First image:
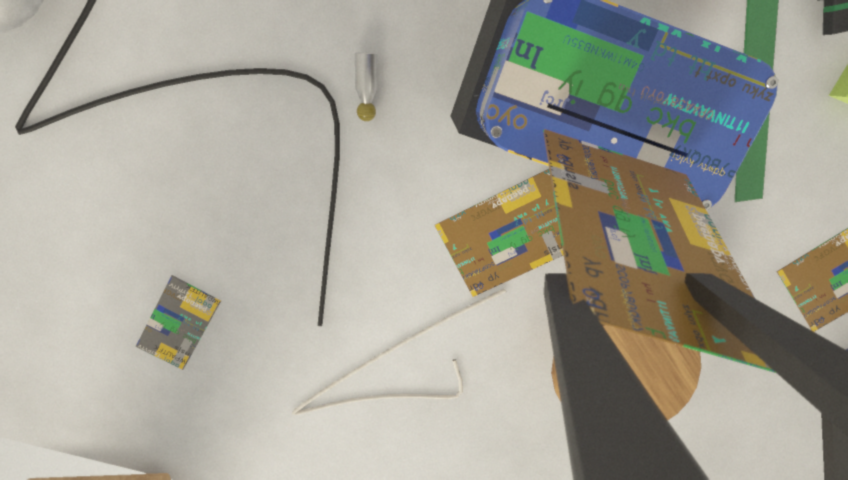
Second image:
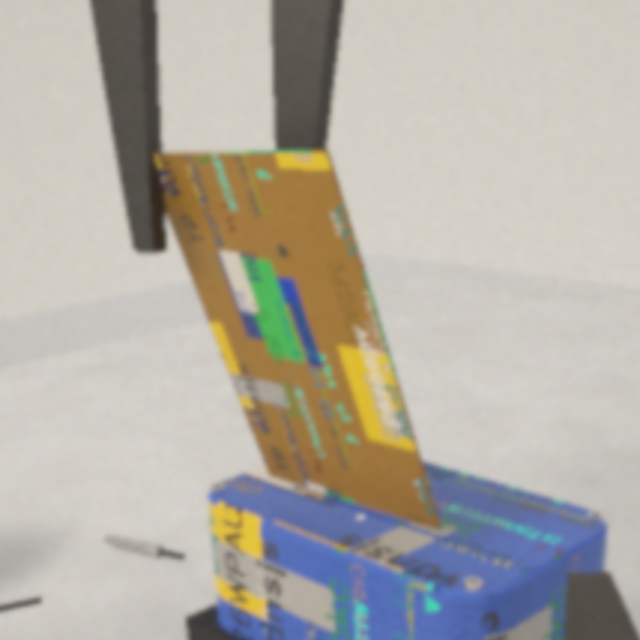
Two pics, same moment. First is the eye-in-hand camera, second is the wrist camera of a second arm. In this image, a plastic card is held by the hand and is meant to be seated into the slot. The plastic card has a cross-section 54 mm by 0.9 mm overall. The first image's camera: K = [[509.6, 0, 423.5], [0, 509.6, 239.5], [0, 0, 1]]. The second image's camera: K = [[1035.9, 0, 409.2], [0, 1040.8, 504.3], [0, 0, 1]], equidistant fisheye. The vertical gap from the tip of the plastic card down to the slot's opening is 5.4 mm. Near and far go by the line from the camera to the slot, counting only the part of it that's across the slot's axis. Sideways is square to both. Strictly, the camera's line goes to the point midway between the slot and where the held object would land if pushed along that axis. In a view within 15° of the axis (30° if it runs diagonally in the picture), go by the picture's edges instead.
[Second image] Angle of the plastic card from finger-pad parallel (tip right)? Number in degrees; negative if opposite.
6
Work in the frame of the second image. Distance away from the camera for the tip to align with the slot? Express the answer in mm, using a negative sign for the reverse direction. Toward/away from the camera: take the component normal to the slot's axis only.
5.2
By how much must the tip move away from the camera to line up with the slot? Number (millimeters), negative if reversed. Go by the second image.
5.2
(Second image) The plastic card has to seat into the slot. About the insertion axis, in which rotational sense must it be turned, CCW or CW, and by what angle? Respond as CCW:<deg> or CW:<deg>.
CW:2
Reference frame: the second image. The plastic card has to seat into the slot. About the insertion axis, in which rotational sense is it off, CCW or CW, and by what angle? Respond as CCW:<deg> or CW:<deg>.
CCW:2
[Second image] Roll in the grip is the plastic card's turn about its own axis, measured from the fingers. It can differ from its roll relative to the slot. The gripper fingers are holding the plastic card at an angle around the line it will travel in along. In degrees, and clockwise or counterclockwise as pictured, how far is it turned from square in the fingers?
16 degrees, clockwise
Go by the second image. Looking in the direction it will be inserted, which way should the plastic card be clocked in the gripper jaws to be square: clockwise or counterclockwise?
Counterclockwise
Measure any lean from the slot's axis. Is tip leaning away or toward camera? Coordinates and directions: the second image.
away
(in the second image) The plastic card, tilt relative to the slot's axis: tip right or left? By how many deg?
Right, 14°
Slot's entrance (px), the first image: (618, 130)
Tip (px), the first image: (615, 152)
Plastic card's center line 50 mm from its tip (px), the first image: (649, 243)
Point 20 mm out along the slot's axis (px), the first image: (641, 138)
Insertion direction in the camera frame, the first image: [0.00, -0.33, 0.94]
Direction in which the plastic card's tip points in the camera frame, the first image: [0.10, -0.63, 0.77]
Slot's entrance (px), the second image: (371, 513)
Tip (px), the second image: (349, 501)
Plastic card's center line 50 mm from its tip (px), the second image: (283, 312)
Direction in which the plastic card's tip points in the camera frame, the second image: [0.24, 0.76, 0.60]
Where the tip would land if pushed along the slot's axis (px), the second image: (350, 523)
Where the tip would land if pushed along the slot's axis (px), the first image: (610, 150)
